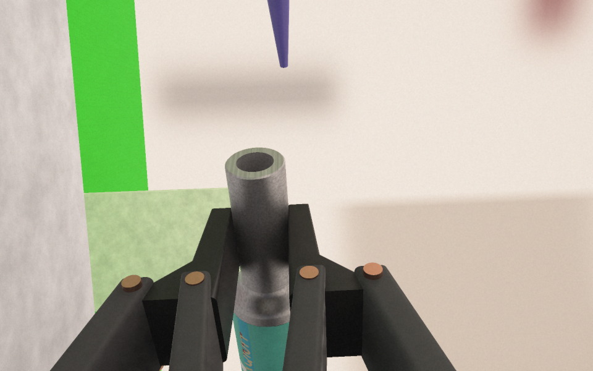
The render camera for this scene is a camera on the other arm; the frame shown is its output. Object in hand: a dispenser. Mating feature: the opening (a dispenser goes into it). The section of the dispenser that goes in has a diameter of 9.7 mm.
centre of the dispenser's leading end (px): (284, 65)
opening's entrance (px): (254, 161)
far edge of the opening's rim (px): (254, 152)
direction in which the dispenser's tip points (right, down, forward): [0.06, 0.75, 0.66]
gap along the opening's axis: 29.2 mm
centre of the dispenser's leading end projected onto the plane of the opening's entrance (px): (290, 169)
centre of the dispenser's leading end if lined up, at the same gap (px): (243, 60)
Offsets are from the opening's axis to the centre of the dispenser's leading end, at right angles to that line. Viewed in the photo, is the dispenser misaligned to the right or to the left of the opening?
Right
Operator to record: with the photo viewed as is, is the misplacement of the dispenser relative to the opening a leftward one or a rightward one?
Rightward
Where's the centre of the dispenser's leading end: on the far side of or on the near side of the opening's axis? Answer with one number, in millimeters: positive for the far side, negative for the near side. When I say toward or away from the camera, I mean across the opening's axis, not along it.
-5.6
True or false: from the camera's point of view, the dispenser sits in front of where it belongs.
True
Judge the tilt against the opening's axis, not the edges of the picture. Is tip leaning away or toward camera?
away
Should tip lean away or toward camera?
toward
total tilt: 8°
